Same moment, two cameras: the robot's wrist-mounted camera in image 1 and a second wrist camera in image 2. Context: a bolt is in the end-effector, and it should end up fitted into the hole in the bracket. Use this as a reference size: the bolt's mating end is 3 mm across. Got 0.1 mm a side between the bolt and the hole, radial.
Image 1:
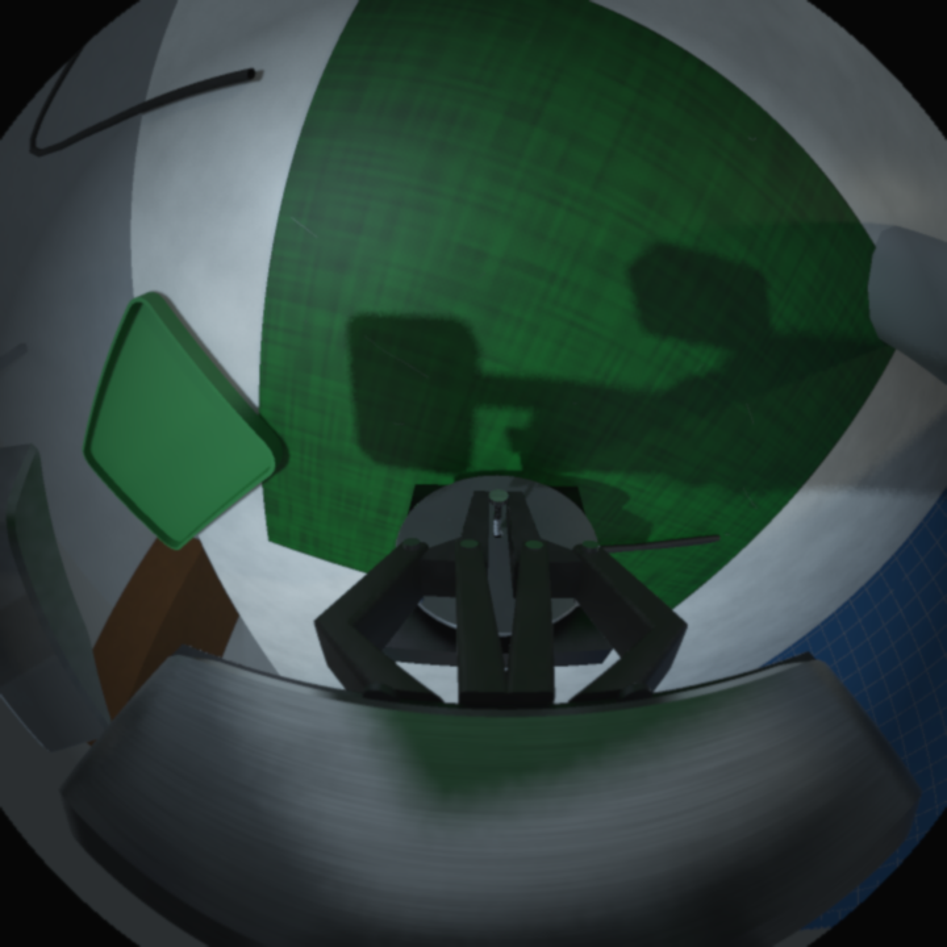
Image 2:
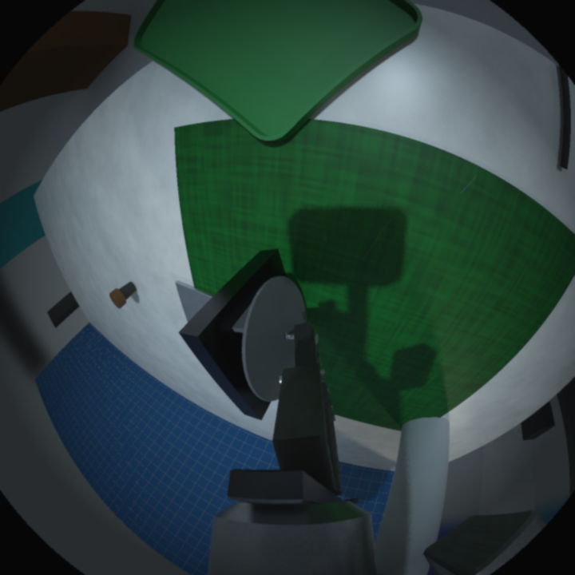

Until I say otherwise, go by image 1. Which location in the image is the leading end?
(497,533)
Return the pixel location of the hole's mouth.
(498,534)
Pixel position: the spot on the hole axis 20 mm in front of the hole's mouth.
(499,499)
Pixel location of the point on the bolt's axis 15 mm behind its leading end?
(498,506)
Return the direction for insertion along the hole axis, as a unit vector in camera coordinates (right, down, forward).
[0.02, 0.78, 0.63]
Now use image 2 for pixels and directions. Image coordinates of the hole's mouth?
(285,336)
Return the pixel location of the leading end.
(287,336)
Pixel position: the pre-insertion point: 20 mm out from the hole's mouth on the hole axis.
(313,338)
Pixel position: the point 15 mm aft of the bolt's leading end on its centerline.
(308,338)
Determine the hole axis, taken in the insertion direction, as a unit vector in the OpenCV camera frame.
[-0.89, 0.01, 0.45]
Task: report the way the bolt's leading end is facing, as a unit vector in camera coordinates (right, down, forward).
[-0.90, 0.02, 0.43]
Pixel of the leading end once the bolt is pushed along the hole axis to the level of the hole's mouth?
(284,336)
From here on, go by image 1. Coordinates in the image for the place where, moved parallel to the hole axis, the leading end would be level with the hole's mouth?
(496,535)
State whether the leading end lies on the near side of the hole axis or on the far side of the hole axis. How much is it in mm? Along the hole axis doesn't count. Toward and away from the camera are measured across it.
0.9 mm to the near side
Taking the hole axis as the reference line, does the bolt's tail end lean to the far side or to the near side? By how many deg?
1.5° to the far side
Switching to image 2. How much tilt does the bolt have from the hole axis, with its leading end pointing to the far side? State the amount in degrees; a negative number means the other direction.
-1.2
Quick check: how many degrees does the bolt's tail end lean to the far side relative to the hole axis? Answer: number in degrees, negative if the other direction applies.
1.2
